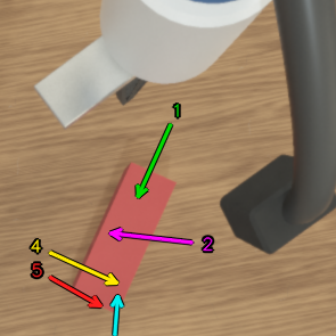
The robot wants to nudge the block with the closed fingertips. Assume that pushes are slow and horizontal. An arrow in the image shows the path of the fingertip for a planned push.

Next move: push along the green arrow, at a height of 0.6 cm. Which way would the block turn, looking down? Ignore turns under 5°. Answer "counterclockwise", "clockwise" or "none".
none
